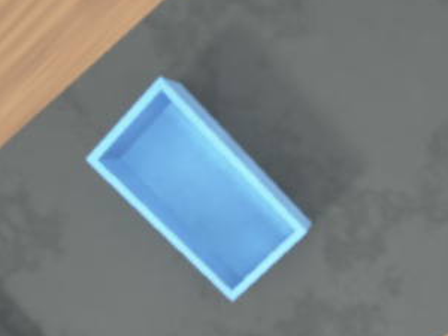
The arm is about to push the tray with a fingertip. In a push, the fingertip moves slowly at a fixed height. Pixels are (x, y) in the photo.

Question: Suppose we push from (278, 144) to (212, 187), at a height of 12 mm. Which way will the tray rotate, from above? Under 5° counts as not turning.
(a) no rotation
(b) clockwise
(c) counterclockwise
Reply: a
